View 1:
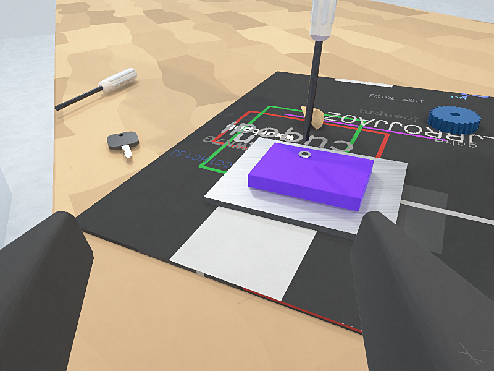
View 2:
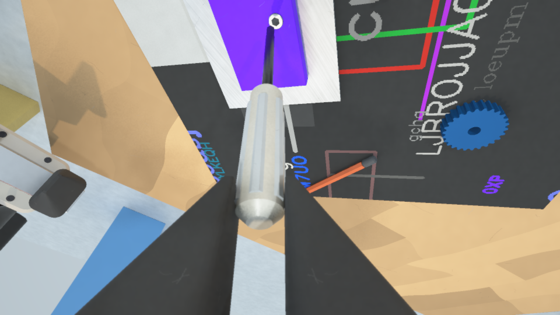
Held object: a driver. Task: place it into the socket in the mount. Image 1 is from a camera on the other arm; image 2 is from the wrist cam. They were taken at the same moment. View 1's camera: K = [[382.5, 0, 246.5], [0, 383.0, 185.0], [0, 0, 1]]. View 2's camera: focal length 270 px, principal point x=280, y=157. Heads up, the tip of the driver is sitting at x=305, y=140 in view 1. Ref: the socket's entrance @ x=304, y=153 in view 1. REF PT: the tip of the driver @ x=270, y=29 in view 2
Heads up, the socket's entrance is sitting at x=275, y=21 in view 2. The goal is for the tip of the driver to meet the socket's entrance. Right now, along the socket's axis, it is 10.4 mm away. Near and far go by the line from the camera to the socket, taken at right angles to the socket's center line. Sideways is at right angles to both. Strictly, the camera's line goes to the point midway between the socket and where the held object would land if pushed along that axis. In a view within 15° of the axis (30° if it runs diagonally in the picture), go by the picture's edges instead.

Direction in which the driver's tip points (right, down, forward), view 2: [0.00, -0.73, 0.68]

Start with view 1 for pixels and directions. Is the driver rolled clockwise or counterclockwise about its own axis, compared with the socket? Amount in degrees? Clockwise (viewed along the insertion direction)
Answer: Can't tell exactly from this view: probably between 32° clockwise and 2° clockwise. A closer look or another angle would help.
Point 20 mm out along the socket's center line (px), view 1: x=306, y=126
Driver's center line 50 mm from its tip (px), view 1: x=316, y=62
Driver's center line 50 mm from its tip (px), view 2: x=267, y=76

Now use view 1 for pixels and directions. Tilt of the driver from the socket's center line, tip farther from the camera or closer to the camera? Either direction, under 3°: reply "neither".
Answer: Closer

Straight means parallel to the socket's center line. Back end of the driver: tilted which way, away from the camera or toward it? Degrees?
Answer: Away from the camera, 10°
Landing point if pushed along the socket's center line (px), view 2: x=274, y=21
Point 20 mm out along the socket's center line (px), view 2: x=267, y=37

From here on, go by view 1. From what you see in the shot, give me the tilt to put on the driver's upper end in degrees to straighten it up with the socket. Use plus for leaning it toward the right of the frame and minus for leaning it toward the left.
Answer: -4°
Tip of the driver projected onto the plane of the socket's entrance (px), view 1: x=304, y=154
